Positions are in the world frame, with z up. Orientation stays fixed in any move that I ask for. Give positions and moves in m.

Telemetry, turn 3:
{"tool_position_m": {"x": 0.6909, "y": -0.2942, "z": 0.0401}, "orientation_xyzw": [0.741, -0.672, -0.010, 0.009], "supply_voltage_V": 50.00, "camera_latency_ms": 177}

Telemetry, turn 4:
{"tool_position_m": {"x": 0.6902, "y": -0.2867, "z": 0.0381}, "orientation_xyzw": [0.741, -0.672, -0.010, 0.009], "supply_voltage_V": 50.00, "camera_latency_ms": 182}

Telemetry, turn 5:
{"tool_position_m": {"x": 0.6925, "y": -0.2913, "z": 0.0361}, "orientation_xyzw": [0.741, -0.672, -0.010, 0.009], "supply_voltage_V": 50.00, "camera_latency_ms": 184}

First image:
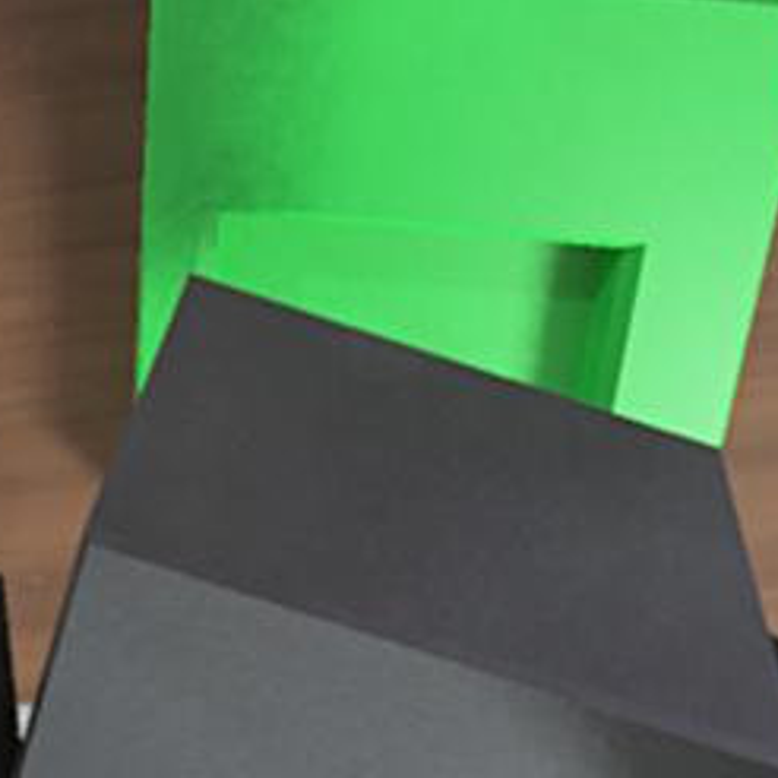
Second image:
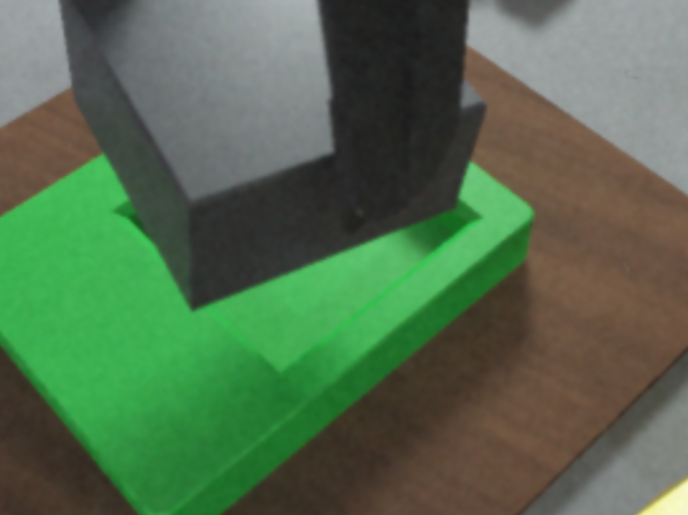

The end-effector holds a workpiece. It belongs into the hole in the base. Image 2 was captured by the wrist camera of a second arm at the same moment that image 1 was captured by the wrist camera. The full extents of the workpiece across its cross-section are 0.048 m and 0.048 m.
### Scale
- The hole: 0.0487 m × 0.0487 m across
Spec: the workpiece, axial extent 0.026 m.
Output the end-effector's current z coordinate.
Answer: 0.0361
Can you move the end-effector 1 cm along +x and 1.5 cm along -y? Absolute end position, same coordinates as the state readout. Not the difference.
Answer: {"x": 0.7025, "y": -0.3063, "z": 0.0361}
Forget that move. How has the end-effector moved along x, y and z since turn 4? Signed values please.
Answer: {"x": 0.0023, "y": -0.0046, "z": -0.0020}
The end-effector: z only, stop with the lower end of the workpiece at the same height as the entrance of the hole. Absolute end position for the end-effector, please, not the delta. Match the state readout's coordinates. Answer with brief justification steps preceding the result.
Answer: Now at {"x": 0.6925, "y": -0.2913, "z": 0.0361}
Move by {"x": 0.0000, "y": 0.0000, "z": -0.0276}
x: 0.6925 + 0.0000 = 0.6925
y: -0.2913 + 0.0000 = -0.2913
z: 0.0361 - 0.0276 = 0.0085
Answer: {"x": 0.6925, "y": -0.2913, "z": 0.0085}
